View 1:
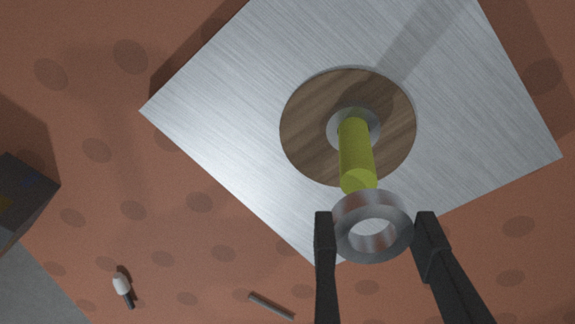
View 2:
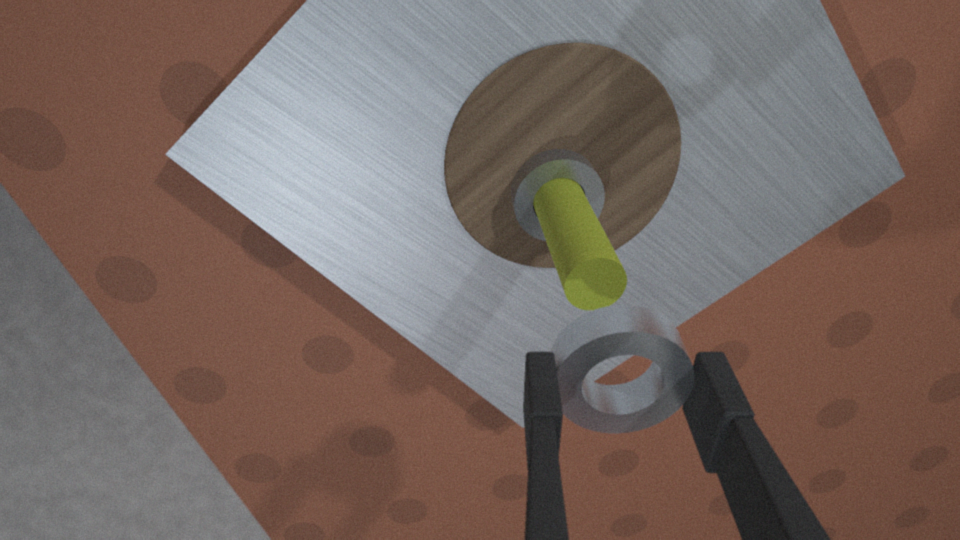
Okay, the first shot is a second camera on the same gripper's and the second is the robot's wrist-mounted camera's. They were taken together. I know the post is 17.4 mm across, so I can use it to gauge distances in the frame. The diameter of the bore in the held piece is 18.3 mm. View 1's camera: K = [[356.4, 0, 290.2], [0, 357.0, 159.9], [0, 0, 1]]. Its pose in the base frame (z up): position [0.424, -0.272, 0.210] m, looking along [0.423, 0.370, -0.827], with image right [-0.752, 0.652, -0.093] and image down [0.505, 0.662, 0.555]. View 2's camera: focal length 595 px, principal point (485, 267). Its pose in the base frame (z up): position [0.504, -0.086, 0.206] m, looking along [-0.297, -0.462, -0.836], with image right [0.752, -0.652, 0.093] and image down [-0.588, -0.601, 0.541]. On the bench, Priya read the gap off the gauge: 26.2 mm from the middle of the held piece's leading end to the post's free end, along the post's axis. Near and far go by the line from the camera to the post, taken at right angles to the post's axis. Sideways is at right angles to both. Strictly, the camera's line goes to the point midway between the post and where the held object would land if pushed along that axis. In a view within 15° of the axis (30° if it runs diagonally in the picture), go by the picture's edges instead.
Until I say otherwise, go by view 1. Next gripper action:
Swing the held piece's back end 5° left, pivoting on its leading end. Move the held piece 2.1 mm left and 2.2 mm away from the camera. Then slide it straight on.
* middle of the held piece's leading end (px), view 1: (367, 218)
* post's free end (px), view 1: (358, 183)
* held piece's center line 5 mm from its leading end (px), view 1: (370, 227)
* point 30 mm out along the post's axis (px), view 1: (363, 230)
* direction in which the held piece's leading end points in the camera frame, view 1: [0.00, -0.55, 0.83]
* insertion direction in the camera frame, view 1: [0.09, -0.55, 0.83]
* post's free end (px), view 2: (595, 285)
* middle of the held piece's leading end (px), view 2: (615, 357)
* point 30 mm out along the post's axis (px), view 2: (628, 359)
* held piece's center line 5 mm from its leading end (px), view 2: (619, 371)
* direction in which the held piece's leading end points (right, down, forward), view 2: [0.00, -0.55, 0.83]
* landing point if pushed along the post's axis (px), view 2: (588, 293)
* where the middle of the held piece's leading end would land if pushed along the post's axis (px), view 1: (362, 179)
